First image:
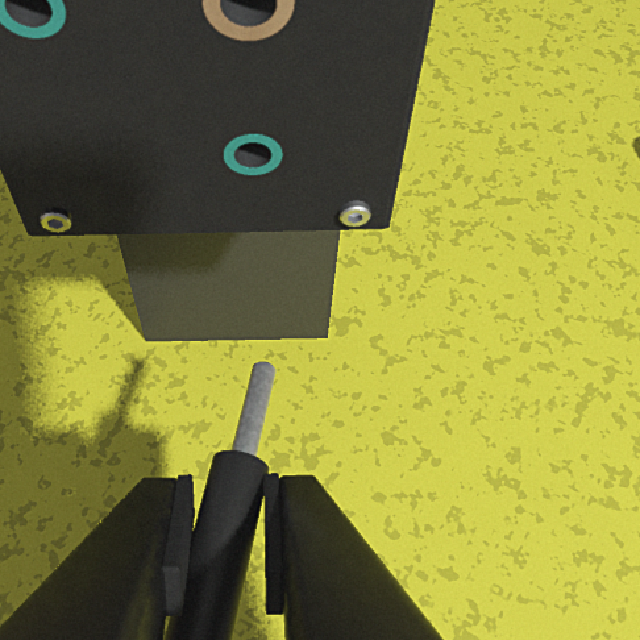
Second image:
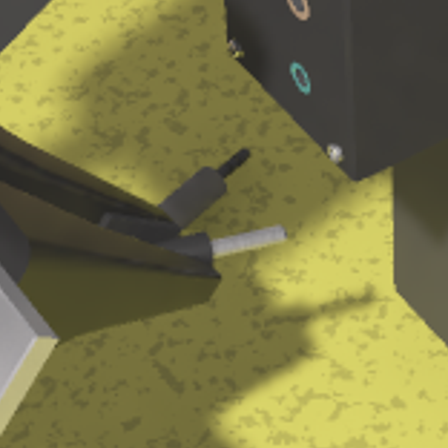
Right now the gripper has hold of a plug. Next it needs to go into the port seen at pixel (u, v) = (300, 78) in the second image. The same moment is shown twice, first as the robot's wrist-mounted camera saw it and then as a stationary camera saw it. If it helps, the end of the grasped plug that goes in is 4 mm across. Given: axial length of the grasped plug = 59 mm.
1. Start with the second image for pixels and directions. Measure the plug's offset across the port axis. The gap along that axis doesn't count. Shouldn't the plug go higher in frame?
Yes

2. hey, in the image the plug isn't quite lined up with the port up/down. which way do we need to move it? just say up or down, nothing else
up

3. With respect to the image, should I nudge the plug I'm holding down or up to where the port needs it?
up

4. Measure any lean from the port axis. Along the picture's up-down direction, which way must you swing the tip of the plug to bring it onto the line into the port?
Upward

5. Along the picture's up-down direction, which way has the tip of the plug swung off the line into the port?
Downward

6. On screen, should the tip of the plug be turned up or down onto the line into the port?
up

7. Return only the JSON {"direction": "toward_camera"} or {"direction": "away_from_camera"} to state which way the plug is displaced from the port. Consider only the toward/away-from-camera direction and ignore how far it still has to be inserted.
{"direction": "away_from_camera"}

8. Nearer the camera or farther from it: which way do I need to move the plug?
Nearer the camera.

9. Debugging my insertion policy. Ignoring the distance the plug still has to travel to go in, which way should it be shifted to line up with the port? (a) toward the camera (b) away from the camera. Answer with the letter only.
a

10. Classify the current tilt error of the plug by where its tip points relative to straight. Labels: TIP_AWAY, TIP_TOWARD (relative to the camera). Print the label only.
TIP_TOWARD
